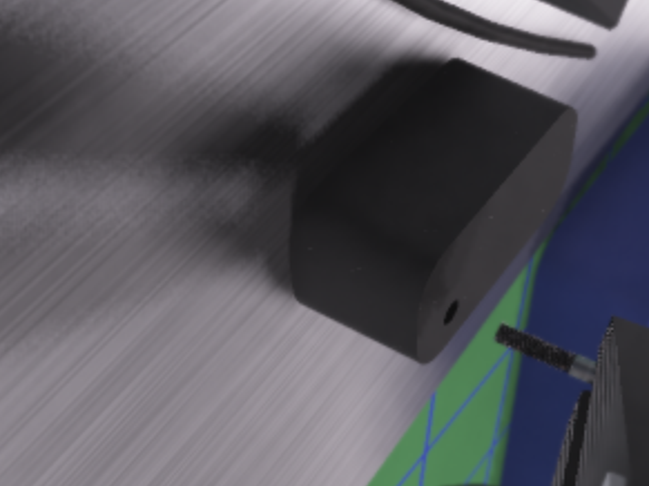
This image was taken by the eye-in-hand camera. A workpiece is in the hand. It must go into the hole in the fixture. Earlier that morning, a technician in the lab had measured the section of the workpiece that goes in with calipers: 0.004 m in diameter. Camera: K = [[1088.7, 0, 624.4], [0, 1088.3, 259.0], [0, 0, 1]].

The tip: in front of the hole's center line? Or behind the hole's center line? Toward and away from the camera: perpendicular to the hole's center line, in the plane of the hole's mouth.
in front
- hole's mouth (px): (451, 312)
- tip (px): (498, 332)
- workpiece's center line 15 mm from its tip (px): (575, 365)
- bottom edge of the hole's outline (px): (445, 324)
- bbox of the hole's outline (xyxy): [443, 299, 458, 325]
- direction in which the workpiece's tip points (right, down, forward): [-0.92, -0.38, 0.11]
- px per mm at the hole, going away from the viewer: 1.7
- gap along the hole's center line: 10.3 mm
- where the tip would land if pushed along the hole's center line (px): (448, 307)
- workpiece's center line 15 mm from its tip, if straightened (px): (573, 368)
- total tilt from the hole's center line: 5°
